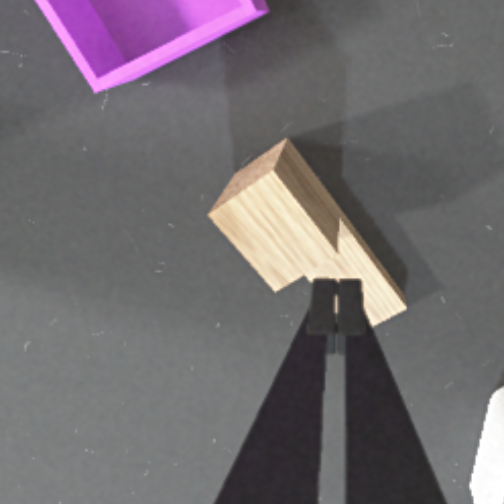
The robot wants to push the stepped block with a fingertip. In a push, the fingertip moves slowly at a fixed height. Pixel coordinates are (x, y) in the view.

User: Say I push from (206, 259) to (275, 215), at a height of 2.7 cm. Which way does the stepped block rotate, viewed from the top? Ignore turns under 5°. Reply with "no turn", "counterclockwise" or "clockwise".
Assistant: clockwise
